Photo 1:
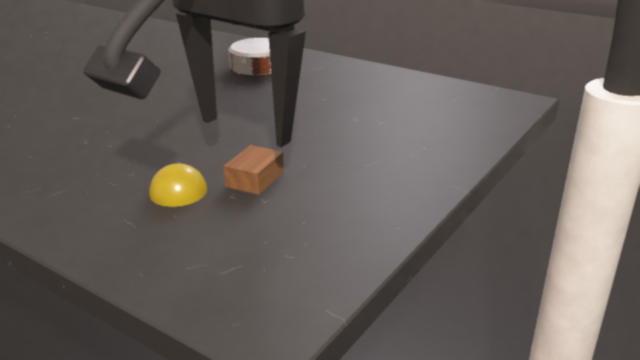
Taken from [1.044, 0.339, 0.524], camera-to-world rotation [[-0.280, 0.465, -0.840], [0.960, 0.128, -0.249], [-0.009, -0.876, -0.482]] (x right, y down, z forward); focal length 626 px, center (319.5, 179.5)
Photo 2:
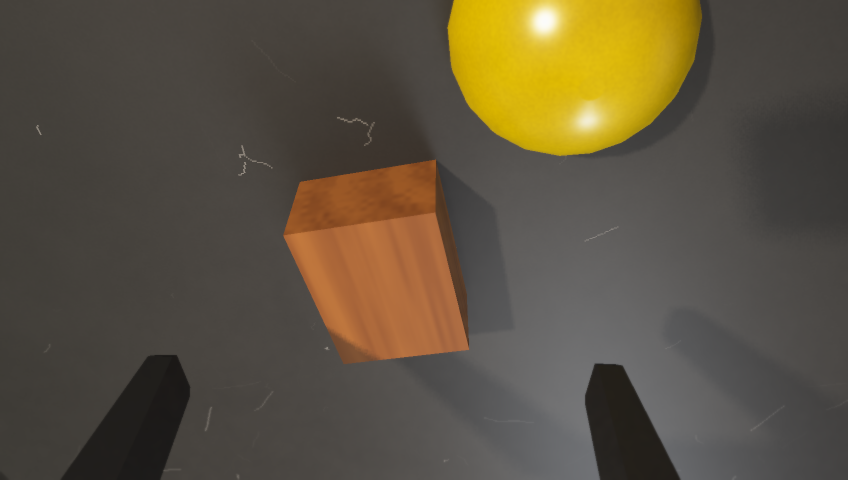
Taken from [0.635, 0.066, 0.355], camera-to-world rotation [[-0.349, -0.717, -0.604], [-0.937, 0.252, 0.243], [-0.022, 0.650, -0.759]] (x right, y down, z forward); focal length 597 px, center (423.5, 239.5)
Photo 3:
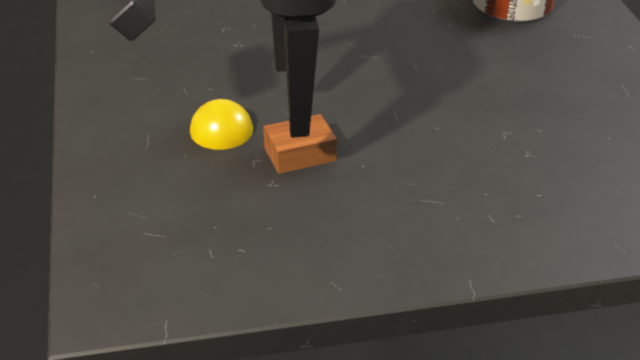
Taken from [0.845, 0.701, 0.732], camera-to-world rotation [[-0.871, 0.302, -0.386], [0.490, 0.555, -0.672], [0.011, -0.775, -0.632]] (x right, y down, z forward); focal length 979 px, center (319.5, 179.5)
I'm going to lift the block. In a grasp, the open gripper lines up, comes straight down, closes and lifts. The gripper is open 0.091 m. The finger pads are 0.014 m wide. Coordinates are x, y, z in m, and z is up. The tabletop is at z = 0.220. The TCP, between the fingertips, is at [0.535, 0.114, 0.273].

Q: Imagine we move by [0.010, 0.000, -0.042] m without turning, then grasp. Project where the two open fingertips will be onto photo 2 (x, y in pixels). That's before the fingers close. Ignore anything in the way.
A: [213, 223] and [554, 228]

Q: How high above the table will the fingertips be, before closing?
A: 0.012 m

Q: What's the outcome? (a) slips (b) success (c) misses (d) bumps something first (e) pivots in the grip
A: b

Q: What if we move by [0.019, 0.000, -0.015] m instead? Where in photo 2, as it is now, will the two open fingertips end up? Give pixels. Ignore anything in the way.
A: [156, 266] and [561, 273]

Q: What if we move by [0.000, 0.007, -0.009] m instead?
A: [172, 345] and [553, 353]

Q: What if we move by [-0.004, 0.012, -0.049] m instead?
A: [212, 249] and [520, 255]

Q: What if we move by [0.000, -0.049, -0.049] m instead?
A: [397, 186] and [740, 191]

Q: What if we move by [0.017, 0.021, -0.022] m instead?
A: [100, 275] and [473, 281]

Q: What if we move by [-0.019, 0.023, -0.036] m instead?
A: [196, 325] and [500, 331]
